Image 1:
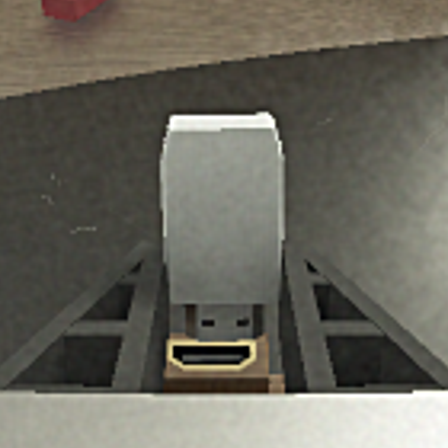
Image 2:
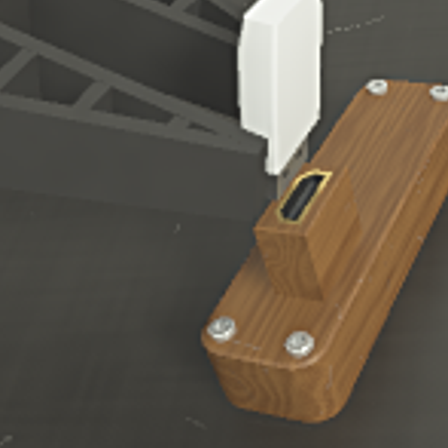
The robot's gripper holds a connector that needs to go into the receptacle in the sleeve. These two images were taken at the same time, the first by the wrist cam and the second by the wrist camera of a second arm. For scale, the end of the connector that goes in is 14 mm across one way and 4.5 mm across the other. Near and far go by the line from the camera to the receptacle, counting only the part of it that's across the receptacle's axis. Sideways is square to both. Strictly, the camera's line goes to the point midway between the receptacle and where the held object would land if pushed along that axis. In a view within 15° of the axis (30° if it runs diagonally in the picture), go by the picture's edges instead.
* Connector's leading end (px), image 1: [225, 335]
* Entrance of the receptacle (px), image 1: [211, 355]
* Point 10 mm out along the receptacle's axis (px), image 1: [210, 318]
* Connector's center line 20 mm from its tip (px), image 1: [223, 236]
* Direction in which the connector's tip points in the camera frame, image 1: [0.02, 0.85, 0.52]
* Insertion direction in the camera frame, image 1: [0.01, 0.72, 0.69]
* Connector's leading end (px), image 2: [282, 176]
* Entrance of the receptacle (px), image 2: [301, 196]
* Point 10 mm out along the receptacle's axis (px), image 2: [290, 156]
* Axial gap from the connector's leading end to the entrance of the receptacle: 6.8 mm
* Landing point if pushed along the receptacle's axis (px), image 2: [290, 203]
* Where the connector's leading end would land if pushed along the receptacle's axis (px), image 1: [225, 360]
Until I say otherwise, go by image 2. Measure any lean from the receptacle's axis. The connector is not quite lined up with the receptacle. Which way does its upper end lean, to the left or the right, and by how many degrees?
To the right, 10°
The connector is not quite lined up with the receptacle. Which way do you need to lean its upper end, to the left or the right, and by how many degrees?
To the left, 10°
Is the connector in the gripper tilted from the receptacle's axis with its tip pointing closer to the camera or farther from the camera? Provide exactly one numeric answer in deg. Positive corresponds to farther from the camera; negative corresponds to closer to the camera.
7
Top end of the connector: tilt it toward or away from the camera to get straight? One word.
away
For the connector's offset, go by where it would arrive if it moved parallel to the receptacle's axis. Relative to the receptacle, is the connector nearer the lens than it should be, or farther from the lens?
Nearer
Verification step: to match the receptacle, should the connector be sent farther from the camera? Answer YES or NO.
YES
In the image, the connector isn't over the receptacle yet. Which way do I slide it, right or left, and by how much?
Right, 2.6 mm
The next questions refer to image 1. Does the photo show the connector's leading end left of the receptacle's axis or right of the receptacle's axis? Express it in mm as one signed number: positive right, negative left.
2.6
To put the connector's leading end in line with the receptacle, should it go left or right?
Left
